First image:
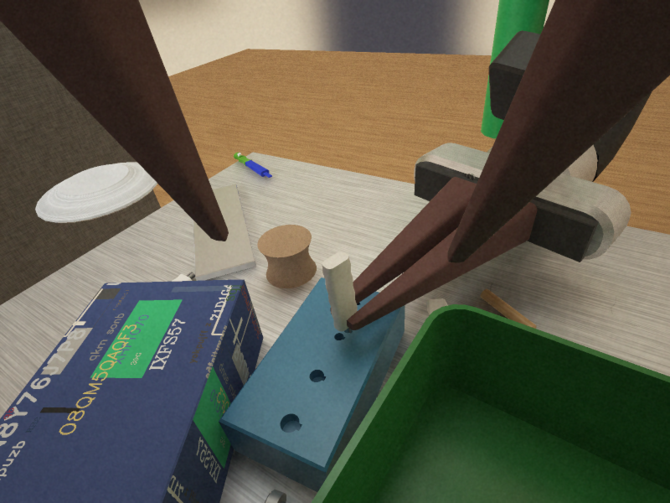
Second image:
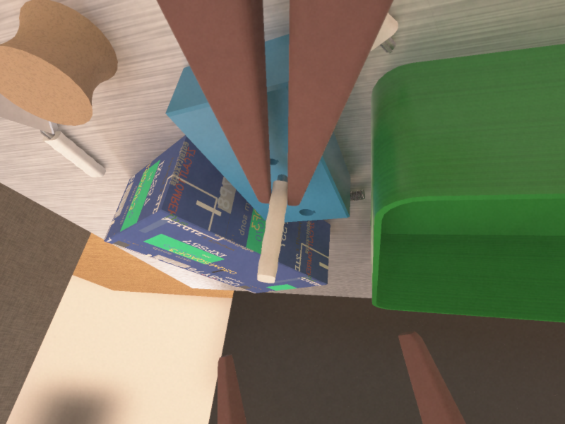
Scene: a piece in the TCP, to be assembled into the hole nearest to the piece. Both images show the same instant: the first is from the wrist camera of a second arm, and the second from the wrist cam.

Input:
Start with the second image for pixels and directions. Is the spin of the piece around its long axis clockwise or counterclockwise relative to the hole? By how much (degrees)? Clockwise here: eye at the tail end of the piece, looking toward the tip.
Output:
clockwise, 26°

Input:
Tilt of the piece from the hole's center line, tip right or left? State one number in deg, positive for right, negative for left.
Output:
+1

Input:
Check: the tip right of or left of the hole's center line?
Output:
right

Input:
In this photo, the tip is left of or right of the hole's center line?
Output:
right

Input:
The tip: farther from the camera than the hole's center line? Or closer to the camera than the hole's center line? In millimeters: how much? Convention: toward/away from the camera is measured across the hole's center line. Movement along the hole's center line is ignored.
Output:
closer, 2.1 mm

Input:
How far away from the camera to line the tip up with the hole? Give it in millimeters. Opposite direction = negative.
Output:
+2.1

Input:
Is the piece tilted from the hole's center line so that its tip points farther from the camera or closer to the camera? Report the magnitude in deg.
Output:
closer, 2°
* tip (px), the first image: (347, 329)
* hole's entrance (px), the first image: (339, 336)
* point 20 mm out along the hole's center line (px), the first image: (334, 307)
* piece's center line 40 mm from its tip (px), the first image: (336, 264)
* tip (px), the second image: (282, 176)
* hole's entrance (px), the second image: (272, 161)
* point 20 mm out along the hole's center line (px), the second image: (265, 202)
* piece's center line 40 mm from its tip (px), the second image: (267, 272)
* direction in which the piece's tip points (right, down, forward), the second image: [0.14, -0.88, 0.45]
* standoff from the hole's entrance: 8.2 mm
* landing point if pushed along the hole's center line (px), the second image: (284, 160)
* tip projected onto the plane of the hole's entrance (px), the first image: (349, 341)
